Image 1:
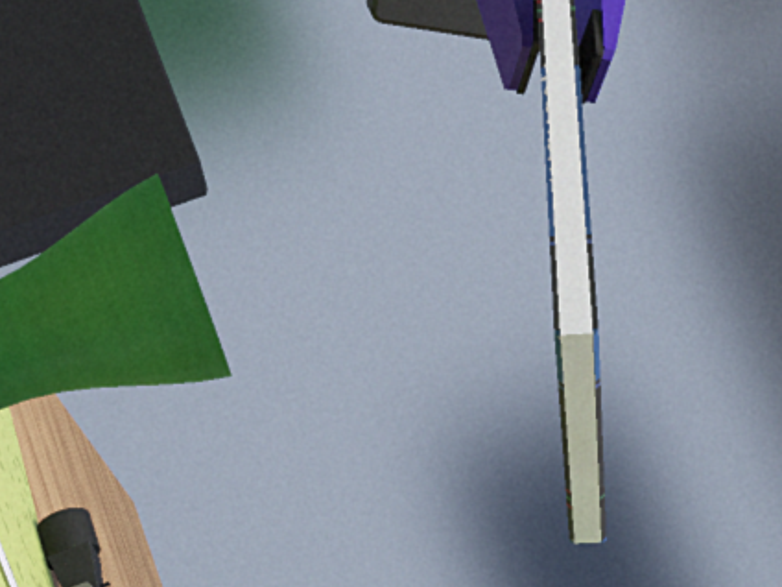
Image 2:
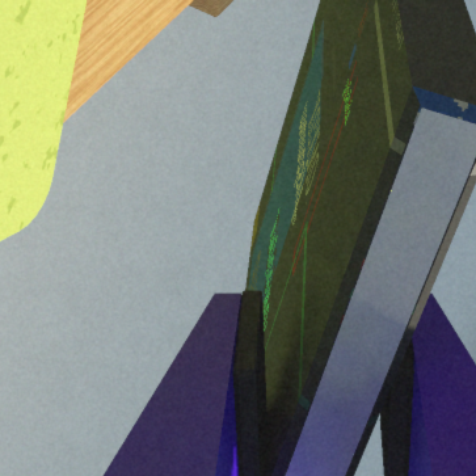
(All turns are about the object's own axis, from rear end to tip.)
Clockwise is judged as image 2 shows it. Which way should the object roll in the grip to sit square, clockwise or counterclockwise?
Counterclockwise

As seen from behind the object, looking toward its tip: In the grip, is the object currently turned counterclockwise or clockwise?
Clockwise

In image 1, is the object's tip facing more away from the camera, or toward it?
Toward

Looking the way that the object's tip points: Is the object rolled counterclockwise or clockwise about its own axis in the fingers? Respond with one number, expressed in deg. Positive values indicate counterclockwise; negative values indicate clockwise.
-17
